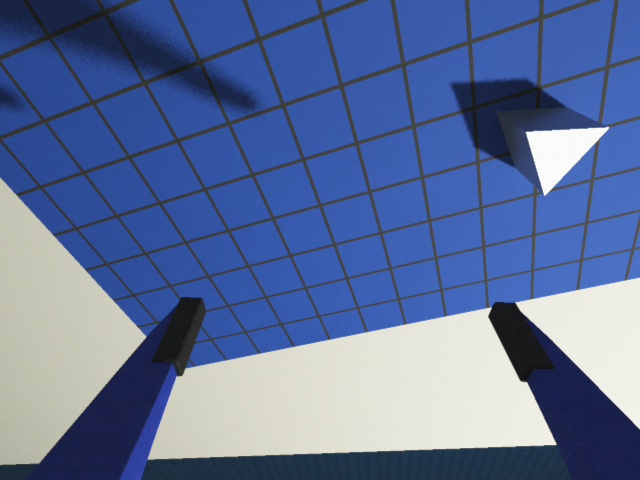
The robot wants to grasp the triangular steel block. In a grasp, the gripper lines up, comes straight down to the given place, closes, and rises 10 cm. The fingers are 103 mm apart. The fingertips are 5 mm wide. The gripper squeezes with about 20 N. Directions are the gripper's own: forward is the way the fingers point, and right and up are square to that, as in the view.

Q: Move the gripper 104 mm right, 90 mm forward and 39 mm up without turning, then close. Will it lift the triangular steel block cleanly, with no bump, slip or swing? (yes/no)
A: yes
